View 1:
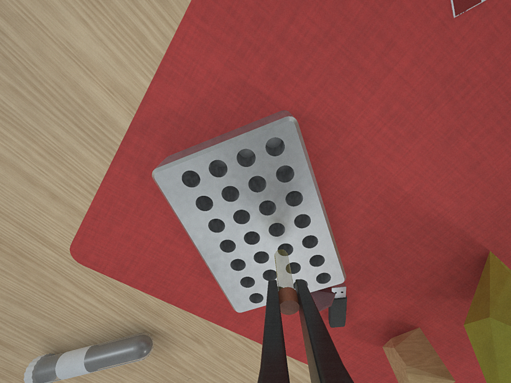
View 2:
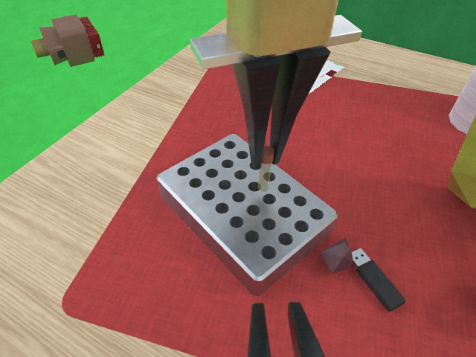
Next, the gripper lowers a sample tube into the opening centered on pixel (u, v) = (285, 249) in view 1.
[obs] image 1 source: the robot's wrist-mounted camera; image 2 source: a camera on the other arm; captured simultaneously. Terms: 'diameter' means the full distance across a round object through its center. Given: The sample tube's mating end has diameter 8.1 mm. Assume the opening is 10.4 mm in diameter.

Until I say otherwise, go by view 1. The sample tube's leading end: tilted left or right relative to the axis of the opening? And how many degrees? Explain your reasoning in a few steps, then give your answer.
Leading end at (280, 254)
30 mm back along its center line: (286, 293)
If it were straight, that would be at (286, 293)
The difference has a component of 0.0 px left
At about 2.0 px/mm, that's 0.0 / 2.0 = 0.0 mm
Its tail end leans asin(0.0 / 30) = 0° that way
=> 0°
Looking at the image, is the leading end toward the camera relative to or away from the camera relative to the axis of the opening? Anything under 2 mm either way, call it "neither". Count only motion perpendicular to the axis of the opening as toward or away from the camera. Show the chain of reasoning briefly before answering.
View 1: leading end at (280, 254), opening at (285, 249)
View 2: leading end at (263, 188), opening at (269, 199)
Let g be the gap along the axis, d the offset away from view 1's camera, and s the offset to the right in view 1
s ≈ -3.2 mm
In view 1 it looks 2.2 mm out along the axis: 0.63 g + 0.78 d + 0.01 s = 2.2
In view 2 it looks 7.6 mm out along the axis: 0.64 g - 0.6 d + 0.48 s = 7.6
Solving: g = 9.7 mm, d = -4.9 mm
=> Toward
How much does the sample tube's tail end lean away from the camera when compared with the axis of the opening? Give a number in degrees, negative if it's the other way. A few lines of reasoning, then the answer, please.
Leading end at (280, 254)
30 mm back along its center line: (286, 293)
If it were straight, that would be at (286, 293)
The difference has a component of 0.0 px away from the camera
At about 1.45 px/mm, that's 0.0 / 1.45 = 0.0 mm
Its tail end leans asin(0.0 / 30) = 0° that way
=> 0
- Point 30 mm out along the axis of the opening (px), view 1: (291, 284)
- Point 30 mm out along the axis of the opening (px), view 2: (272, 172)
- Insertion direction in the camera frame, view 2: [-0.01, 0.68, 0.74]
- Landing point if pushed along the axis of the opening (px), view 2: (262, 196)
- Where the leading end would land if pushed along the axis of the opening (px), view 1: (279, 244)
